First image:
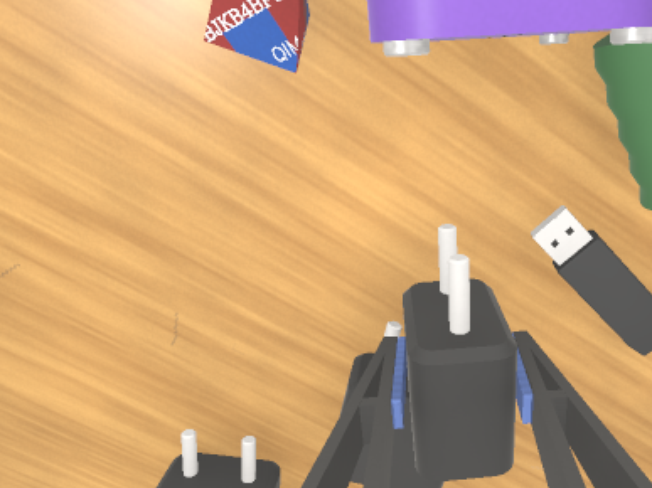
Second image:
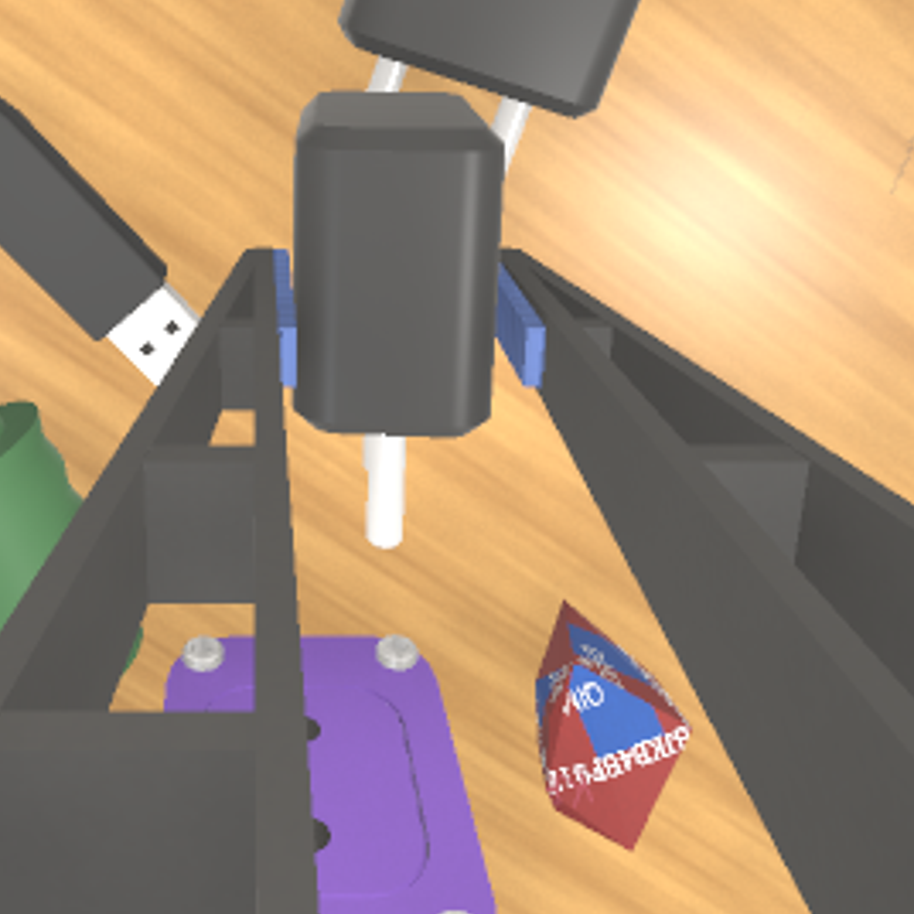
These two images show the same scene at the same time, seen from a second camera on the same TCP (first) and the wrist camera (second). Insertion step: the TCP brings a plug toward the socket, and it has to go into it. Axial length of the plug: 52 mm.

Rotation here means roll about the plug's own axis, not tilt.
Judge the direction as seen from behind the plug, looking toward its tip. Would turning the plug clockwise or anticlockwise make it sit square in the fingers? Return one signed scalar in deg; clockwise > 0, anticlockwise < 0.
-4.6

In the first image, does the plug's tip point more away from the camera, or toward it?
toward
